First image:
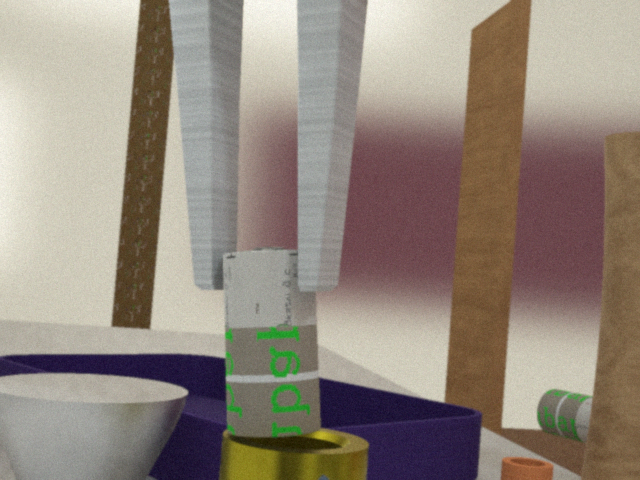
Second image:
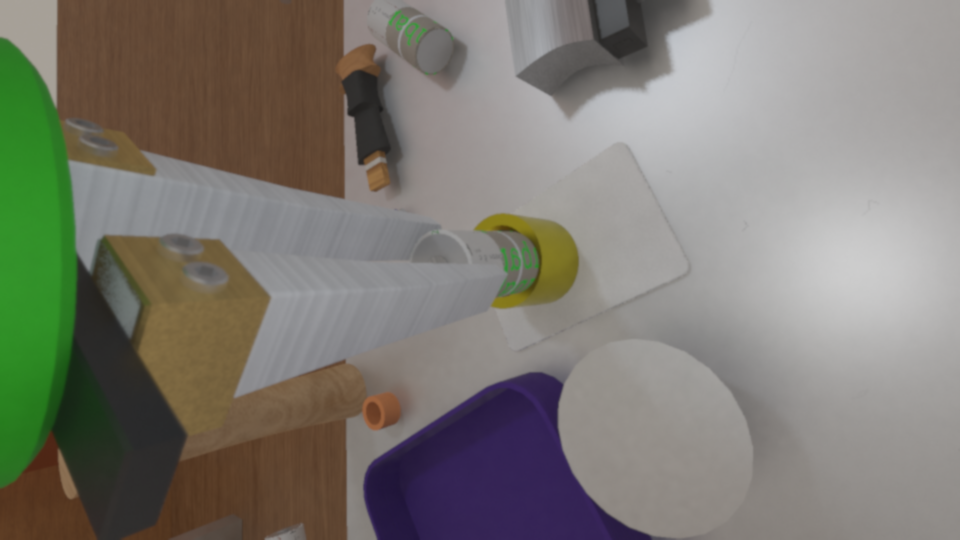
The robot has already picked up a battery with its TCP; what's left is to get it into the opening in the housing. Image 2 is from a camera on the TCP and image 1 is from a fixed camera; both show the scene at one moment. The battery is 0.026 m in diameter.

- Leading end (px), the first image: (274, 431)
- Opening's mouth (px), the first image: (296, 438)
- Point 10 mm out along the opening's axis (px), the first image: (298, 402)
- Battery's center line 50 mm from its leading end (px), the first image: (268, 252)
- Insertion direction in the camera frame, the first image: [-0.08, 1.00, -0.04]
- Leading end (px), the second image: (510, 262)
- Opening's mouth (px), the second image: (500, 260)
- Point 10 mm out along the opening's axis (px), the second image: (486, 260)
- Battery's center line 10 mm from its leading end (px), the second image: (498, 263)
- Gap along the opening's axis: 1.5 mm
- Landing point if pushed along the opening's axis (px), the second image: (512, 262)
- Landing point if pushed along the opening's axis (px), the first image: (273, 436)
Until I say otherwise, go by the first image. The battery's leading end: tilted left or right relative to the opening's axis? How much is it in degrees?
Right, 6.4°
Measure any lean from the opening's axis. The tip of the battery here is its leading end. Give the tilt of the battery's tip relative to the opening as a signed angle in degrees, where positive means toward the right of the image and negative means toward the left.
+6.4°
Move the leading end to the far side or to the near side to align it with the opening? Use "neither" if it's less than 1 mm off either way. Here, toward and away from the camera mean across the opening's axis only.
neither
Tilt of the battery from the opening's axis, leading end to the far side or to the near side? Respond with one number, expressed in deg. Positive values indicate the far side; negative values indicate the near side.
-1.9
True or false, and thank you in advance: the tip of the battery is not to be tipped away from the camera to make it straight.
False
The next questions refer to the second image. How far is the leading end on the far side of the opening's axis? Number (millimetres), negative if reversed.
-6.2
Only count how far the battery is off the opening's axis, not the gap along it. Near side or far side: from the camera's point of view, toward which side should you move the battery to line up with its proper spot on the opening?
Far side
